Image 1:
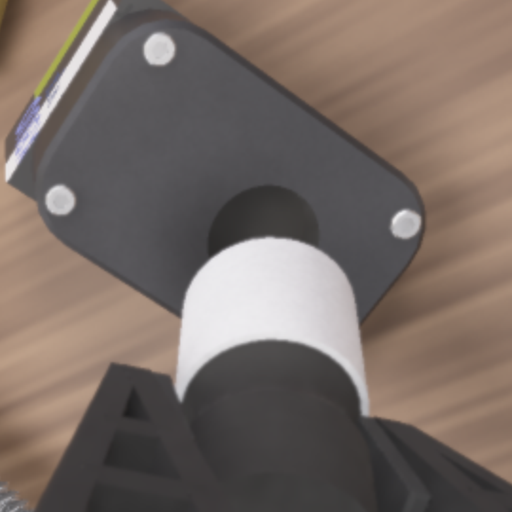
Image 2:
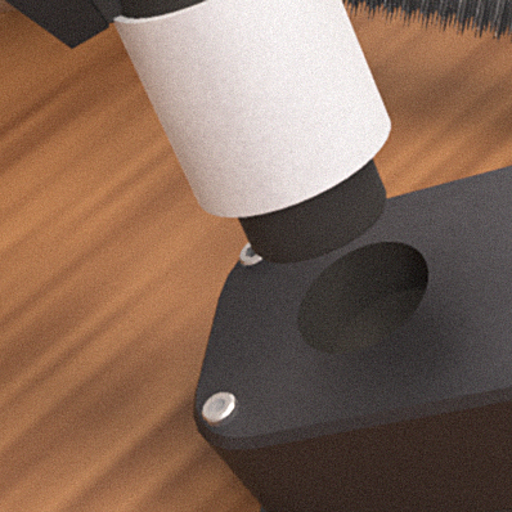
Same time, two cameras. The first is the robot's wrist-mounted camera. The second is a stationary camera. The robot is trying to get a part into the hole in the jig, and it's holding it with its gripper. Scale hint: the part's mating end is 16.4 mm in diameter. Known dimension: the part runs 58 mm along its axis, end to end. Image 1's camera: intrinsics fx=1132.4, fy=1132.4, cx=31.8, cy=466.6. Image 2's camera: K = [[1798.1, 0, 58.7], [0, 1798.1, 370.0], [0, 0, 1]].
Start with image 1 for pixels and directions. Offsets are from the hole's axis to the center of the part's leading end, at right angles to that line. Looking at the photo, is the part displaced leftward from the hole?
Yes

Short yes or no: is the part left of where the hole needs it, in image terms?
Yes

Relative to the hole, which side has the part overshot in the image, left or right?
Left

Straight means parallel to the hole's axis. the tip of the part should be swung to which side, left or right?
left

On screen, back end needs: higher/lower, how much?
Higher, 11°

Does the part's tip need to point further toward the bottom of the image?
Yes

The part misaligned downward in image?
Yes

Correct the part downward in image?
No

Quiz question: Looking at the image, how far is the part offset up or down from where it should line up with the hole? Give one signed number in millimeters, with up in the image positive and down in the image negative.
-3.9 mm
